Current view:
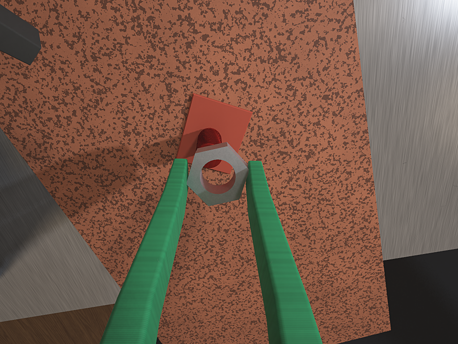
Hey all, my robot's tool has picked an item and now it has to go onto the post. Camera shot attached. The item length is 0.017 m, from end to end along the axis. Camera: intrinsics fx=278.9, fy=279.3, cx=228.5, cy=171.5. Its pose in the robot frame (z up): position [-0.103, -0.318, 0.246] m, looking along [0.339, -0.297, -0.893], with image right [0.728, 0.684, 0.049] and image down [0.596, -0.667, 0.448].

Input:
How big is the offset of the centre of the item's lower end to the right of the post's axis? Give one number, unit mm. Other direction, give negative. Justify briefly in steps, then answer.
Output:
Leading end at (217, 169), post at (209, 156)
Gap along the axis ≈ 26.4 mm
Pushed straight on, it lands at (217, 153)
Its miss has a component of 8.4 px right
Scale that way ≈ 1.4 px/mm
Offset = 8.4 / 1.4 = 6.0 mm
Answer: +6.0

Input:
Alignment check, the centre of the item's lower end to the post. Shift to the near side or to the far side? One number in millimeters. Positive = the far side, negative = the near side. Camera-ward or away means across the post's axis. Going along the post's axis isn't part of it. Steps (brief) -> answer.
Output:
Leading end at (217, 169), post at (209, 156)
Gap along the axis ≈ 26.4 mm
Pushed straight on, it lands at (217, 153)
Its miss has a component of 3.0 px to the near side
Scale that way ≈ 1.29 px/mm
Offset = 3.0 / 1.29 = 2.3 mm
Answer: +2.3

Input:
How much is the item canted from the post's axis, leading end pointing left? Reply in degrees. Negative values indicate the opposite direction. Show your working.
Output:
Leading end at (217, 169)
10 mm back along its center line: (217, 173)
If it were straight, that would be at (218, 177)
The difference has a component of 0.4 px left
At about 1.68 px/mm, that's 0.4 / 1.68 = 0.2 mm
Its back end leans asin(0.2 / 10) = 1° that way, so its leading end points right
Answer: -1

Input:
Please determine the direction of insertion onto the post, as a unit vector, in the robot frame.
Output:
[0.00, 0.00, -1.00]

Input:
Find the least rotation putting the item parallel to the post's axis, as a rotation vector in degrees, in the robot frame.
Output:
[8, 9, 0]

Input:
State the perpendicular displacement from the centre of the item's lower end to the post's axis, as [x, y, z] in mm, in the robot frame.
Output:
[-3.0, -5.7, 0.0]

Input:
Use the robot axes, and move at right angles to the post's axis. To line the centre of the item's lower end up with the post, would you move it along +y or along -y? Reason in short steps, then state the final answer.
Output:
Move right ≈ -6.0 mm, along [0.75, 0.66, 0.00]
Move to the far side ≈ 2.3 mm, along [0.66, -0.75, 0.00]
y: -6.0 × 0.66 + 2.3 × -0.75 = -5.7 mm
Answer: -y

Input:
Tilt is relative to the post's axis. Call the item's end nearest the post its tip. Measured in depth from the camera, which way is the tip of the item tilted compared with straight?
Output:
Away from the camera
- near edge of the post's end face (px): (208, 144)
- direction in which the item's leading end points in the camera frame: [-0.03, -0.25, 0.97]
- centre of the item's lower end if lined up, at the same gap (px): (208, 173)
